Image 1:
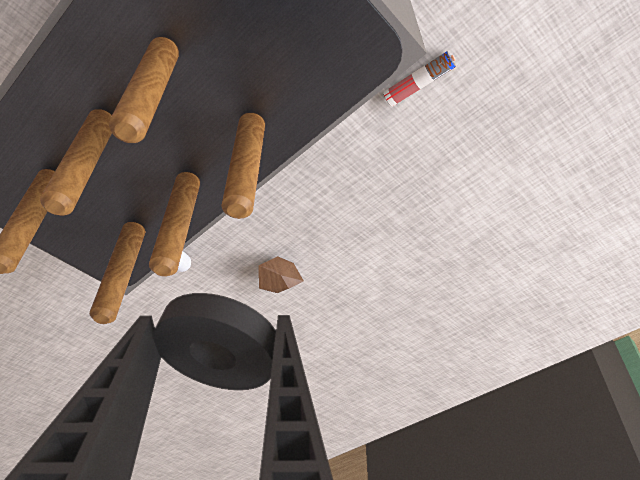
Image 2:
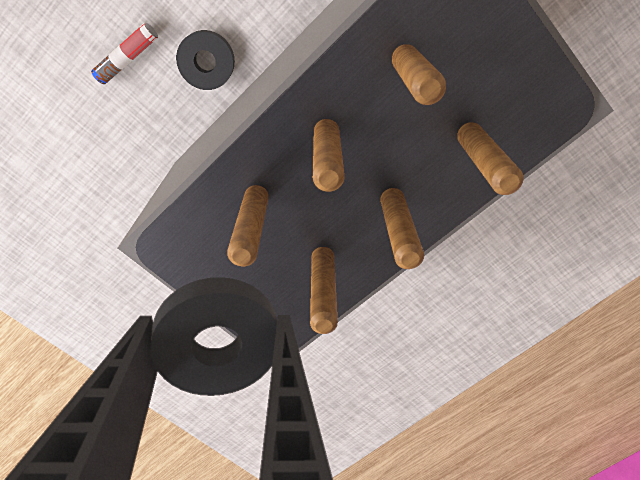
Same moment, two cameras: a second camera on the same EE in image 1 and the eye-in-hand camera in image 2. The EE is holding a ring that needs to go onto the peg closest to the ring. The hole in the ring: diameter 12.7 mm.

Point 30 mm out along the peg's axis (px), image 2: (228, 306)
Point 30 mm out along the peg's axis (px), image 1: (224, 280)
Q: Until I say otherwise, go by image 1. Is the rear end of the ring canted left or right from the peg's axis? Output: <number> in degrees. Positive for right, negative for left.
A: -11
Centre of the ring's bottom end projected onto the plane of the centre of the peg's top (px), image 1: (240, 219)
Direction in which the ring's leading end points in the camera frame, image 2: [-0.21, -0.45, 0.87]
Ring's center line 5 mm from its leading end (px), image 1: (216, 347)
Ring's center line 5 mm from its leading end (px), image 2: (216, 340)
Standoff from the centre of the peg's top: 46 mm
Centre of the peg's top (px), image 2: (241, 256)
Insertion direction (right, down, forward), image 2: [-0.01, -0.47, 0.88]
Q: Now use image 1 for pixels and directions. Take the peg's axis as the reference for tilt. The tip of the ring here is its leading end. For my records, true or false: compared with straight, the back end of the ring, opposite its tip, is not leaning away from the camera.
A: False
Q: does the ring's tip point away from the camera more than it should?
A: no
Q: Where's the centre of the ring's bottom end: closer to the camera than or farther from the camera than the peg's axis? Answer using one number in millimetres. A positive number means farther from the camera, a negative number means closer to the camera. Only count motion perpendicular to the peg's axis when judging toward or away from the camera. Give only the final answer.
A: 3
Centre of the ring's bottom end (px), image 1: (222, 332)
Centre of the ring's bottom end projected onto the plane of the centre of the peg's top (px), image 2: (238, 247)
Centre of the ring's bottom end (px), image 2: (215, 329)
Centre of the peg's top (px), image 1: (236, 211)
